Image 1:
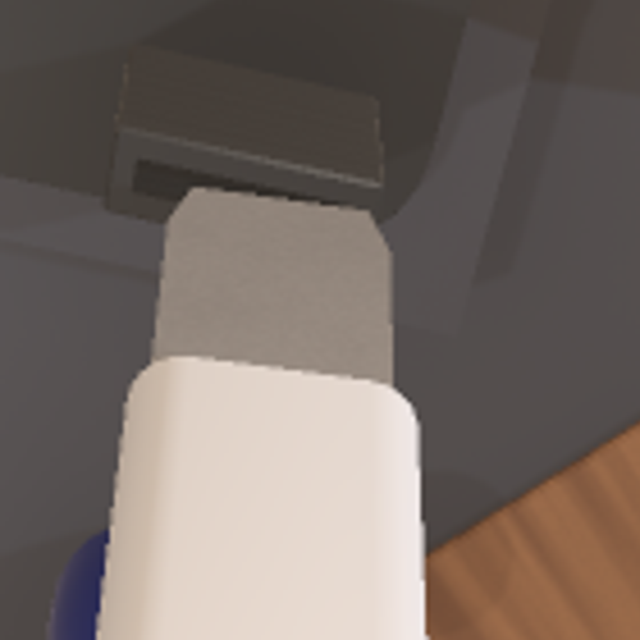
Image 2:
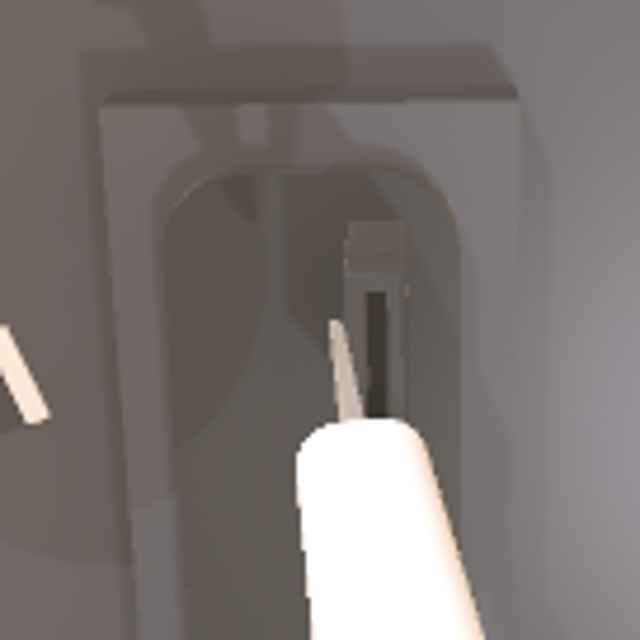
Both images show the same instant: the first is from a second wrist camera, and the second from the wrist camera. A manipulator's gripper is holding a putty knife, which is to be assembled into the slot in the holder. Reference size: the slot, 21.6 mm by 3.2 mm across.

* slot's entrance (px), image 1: [243, 199]
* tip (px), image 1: [280, 203]
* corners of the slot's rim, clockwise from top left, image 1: [136, 158], [355, 206], [347, 239], [130, 192]
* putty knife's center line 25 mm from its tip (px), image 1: [273, 340]
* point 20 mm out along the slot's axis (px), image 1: [240, 278]
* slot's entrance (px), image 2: [375, 370]
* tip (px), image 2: [340, 382]
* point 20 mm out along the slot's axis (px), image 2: [373, 429]
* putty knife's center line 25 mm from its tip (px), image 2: [356, 462]
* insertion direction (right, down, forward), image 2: [0.02, -0.34, 0.94]
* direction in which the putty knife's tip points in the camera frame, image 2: [-0.09, -0.33, 0.94]
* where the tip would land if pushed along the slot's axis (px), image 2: [343, 351]
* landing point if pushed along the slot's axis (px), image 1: [280, 161]
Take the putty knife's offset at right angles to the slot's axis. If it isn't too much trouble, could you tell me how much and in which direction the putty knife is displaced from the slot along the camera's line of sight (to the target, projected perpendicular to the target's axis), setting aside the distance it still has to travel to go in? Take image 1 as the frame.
3.6 mm toward the camera
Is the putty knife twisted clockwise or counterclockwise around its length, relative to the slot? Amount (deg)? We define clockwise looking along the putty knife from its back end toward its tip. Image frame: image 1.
counterclockwise, 4°
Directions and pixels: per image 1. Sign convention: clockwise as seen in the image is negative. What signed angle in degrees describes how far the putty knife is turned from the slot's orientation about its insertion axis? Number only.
4
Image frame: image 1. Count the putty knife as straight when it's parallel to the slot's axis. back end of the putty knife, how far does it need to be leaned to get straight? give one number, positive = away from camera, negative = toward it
-6°
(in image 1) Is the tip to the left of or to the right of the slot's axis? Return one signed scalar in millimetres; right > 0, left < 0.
3.5
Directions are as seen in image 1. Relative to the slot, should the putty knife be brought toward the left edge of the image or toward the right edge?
It should be brought toward the left edge.
